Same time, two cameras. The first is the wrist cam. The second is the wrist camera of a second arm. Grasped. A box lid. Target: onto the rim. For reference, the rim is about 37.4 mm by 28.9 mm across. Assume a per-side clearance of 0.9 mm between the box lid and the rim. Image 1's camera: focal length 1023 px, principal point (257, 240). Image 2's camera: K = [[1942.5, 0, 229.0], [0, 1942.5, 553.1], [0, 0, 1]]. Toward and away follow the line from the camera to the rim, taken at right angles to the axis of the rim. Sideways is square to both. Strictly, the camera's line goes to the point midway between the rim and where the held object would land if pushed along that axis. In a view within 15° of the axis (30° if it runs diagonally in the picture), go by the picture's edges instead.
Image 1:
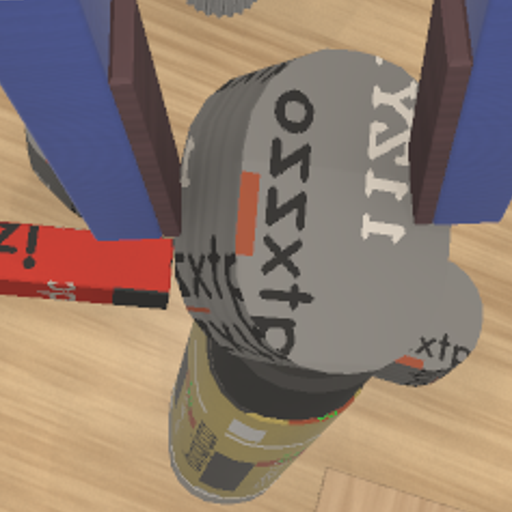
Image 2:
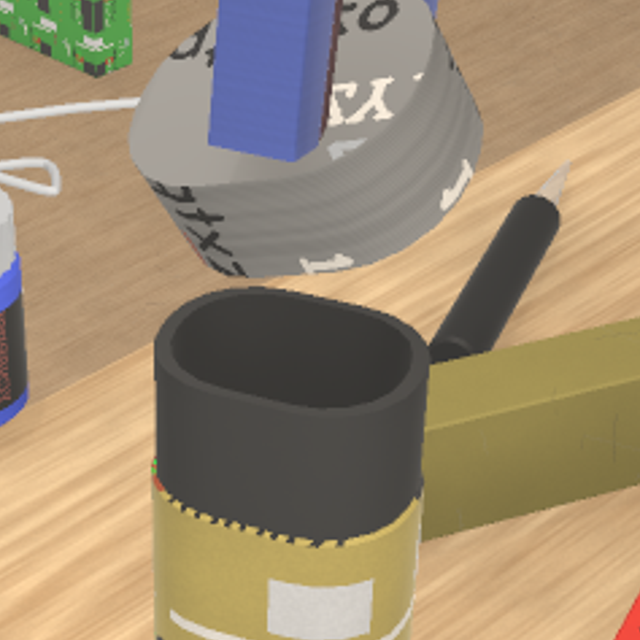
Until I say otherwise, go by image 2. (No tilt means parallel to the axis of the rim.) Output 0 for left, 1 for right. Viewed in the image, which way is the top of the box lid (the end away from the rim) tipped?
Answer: 0
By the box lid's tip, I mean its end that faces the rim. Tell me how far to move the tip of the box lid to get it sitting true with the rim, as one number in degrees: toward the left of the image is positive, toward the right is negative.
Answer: 25.8°
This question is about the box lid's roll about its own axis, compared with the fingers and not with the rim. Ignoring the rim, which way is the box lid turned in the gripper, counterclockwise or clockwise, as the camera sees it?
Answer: It's turned clockwise in the gripper.
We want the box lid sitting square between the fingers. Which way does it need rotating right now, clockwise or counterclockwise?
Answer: It needs rotating counterclockwise, by 8.9°.
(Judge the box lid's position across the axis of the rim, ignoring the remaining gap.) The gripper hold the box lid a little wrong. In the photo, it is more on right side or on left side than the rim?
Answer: Right side
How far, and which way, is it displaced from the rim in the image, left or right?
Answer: 4.5 mm right
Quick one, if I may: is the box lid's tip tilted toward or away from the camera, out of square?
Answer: Away
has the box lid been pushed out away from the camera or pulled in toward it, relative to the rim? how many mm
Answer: pushed out away from the camera, 7.4 mm
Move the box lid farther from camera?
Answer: No
